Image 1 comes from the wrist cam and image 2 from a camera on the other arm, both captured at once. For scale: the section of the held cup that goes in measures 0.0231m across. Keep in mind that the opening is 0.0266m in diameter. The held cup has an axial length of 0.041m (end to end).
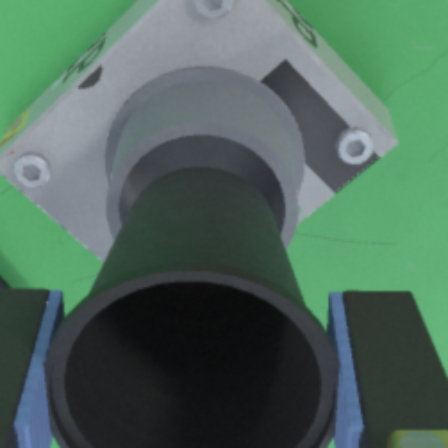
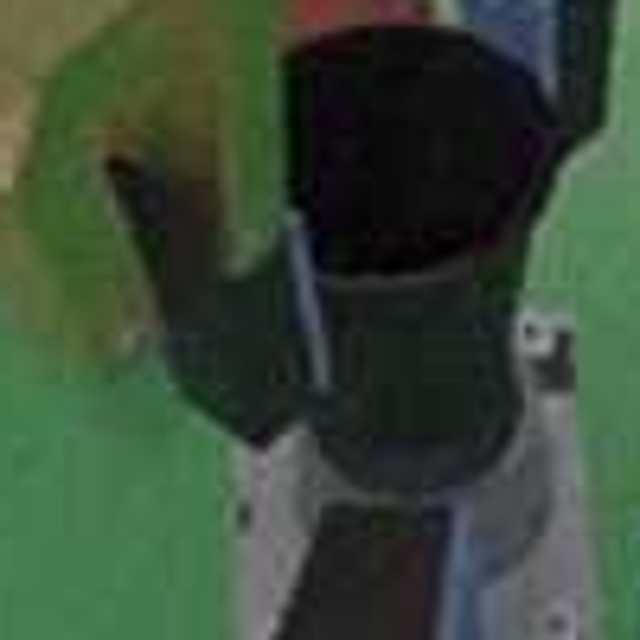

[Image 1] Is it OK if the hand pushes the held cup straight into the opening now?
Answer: Yes. It's lined up and straight, so guide it straight in.
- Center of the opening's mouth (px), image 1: (202, 211)
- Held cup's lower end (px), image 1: (200, 235)
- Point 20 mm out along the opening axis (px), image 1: (198, 276)
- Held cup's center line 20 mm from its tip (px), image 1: (197, 305)
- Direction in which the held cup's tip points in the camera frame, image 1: [0.01, -0.52, 0.85]
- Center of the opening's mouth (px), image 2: (415, 403)
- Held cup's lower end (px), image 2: (410, 369)
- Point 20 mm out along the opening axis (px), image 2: (402, 309)
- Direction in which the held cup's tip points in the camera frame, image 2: [-0.01, 0.50, 0.87]
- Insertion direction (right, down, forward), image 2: [-0.01, 0.50, 0.87]
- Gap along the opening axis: 7.7 mm
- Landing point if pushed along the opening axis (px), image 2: (415, 403)
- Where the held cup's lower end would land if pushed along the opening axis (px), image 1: (202, 211)
